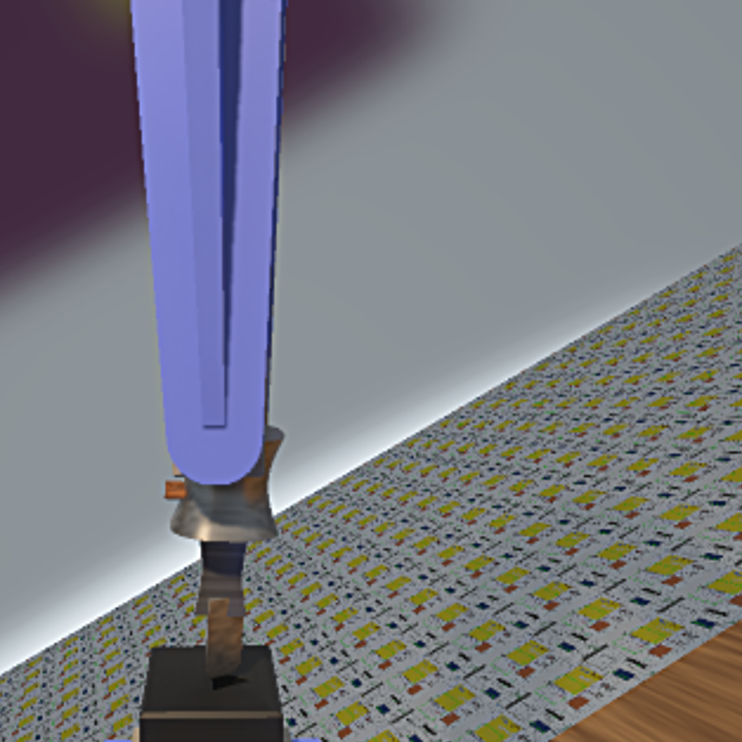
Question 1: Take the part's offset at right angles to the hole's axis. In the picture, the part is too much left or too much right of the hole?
Too much left

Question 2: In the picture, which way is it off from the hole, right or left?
left

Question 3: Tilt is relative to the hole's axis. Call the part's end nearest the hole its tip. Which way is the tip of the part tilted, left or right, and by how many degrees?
Left, 3 degrees

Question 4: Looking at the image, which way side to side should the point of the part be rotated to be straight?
Right

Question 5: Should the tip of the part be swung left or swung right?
It should be swung right.
